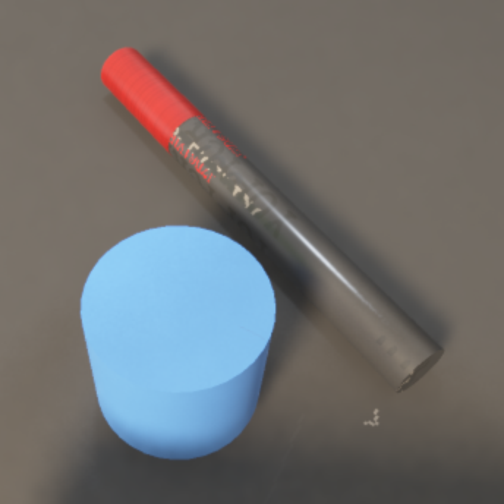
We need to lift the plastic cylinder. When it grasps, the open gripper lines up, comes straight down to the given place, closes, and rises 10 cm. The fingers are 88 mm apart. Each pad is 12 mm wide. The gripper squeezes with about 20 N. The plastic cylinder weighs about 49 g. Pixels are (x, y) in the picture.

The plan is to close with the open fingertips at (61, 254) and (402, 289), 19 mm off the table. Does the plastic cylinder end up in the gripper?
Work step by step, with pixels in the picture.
Way in: clear.
The fingers overlap it by 19 mm from their tips.
They only catch its edge, so the first finger pushes it aside.
Answer: No
